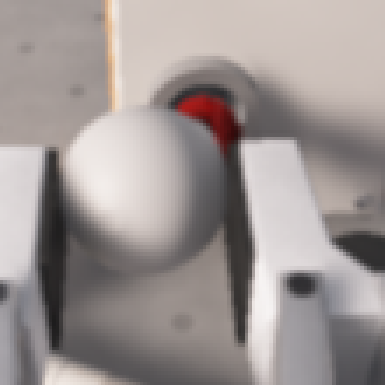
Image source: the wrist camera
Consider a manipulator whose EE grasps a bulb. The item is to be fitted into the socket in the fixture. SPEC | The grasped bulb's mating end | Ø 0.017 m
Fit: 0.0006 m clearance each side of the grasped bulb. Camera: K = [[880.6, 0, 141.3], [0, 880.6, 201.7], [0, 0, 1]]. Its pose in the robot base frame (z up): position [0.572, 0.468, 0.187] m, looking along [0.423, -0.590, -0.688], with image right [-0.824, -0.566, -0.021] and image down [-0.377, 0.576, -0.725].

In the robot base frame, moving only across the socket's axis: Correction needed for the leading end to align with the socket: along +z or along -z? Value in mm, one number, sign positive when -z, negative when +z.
3.9
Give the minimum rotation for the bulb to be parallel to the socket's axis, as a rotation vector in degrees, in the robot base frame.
[-17, -12, 23]
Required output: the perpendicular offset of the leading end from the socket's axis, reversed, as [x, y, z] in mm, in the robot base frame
[0.0, 0.0, -3.9]
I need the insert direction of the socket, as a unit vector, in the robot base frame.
[0.58, -0.82, 0.00]
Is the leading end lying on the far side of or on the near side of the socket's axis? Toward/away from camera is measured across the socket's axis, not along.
Near side
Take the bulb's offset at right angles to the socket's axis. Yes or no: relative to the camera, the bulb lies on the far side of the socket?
No
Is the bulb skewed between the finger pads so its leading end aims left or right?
Right
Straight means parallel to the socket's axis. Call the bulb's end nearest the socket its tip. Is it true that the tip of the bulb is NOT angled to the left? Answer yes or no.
yes
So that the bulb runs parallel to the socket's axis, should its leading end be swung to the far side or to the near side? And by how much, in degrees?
Near side, 24°
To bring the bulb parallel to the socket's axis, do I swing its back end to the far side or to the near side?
Far side
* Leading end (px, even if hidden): [207, 133]
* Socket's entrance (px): [203, 116]
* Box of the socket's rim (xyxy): [164, 83, 243, 146]
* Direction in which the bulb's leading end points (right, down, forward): [0.38, -0.35, 0.85]
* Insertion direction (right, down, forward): [-0.01, -0.69, 0.73]
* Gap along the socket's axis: 11.0 mm
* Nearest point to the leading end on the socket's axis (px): [207, 146]
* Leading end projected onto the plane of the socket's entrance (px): [204, 102]
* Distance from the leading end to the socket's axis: 3.9 mm
